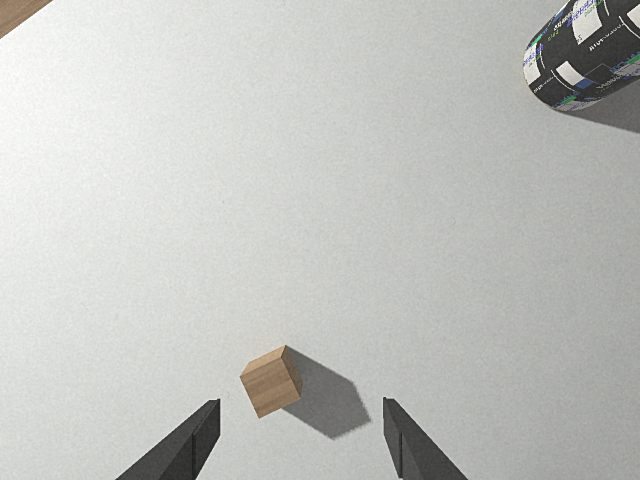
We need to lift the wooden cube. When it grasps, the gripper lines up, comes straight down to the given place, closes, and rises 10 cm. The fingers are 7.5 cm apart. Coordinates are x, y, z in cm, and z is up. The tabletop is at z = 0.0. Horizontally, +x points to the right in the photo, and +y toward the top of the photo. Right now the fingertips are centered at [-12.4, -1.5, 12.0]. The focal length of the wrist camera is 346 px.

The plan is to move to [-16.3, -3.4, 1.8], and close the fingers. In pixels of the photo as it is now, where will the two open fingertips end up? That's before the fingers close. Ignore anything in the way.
[208, 376] and [307, 376]

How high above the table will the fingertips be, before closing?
1.8 cm

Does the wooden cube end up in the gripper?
Yes
